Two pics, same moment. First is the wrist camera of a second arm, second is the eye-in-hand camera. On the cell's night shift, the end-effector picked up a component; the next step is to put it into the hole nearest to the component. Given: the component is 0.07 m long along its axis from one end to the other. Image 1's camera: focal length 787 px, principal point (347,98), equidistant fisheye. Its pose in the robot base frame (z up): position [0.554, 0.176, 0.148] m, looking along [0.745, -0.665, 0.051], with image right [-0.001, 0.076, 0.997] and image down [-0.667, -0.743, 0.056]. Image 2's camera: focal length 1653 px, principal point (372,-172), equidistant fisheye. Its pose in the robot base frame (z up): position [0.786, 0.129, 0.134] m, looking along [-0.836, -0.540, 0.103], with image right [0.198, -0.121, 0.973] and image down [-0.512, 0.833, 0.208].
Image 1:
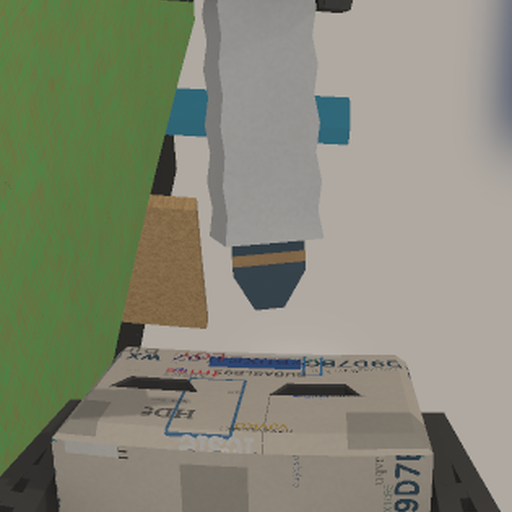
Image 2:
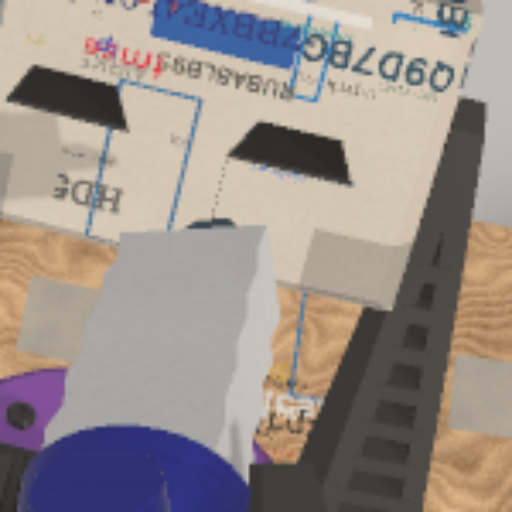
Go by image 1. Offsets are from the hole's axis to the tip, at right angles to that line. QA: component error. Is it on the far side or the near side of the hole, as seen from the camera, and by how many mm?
Near side, 3.0 mm
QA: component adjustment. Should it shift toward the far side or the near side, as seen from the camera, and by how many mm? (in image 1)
Far side, 3.0 mm
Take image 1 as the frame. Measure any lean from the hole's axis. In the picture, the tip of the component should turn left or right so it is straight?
left
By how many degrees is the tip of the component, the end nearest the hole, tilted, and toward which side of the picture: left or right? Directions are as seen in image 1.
3° to the right
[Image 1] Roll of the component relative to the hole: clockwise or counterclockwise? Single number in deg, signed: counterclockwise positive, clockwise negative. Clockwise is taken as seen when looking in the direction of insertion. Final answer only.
21
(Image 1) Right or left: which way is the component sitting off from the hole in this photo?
left
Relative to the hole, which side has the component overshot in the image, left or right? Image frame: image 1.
Left
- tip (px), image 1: (268,307)
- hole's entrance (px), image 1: (316,389)
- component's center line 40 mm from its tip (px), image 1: (258,45)
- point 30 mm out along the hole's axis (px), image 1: (317,207)
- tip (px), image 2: (214,224)
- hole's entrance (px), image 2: (294,151)
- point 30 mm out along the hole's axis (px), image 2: (282,290)
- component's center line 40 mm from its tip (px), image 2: (154,443)
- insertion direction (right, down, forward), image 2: [0.00, -0.27, 0.96]
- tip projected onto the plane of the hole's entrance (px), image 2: (225,161)
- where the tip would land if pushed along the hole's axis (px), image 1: (269,396)
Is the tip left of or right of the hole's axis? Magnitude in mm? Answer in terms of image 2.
left, 7.6 mm
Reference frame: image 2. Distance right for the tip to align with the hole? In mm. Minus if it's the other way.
7.6
